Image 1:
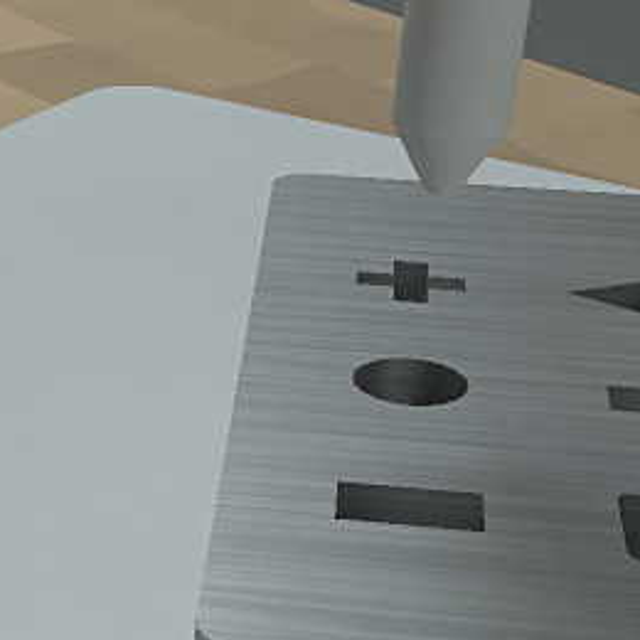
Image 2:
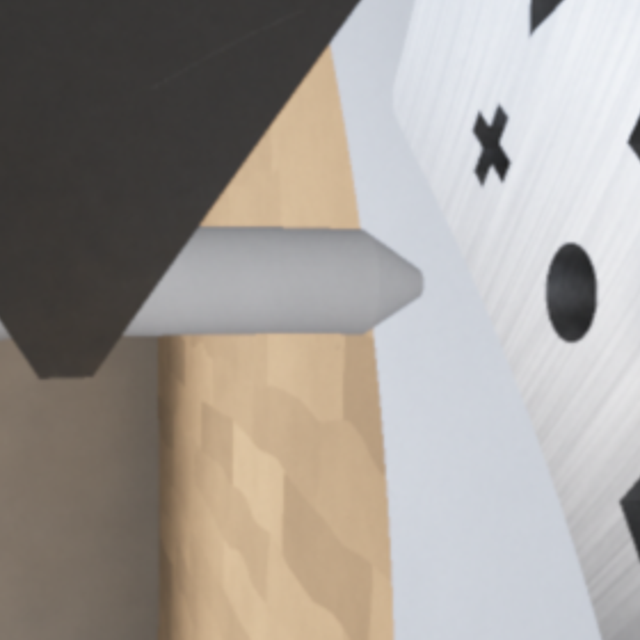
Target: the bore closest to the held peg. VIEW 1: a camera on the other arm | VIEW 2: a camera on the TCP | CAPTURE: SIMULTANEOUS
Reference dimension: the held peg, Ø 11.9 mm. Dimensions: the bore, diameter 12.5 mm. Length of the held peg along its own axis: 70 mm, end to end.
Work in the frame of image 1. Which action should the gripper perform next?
It's lined up and straight, so slide it straight in.
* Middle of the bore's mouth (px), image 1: [410, 381]
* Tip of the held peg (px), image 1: [440, 190]
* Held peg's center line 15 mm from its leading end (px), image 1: [462, 41]
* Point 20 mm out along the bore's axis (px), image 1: [436, 201]
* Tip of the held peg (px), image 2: [418, 283]
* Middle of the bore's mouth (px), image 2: [570, 292]
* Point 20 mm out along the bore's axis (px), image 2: [427, 285]
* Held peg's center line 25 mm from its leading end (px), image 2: [205, 280]
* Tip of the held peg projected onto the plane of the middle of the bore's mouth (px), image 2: [571, 290]
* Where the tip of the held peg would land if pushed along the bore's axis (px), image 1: [412, 381]
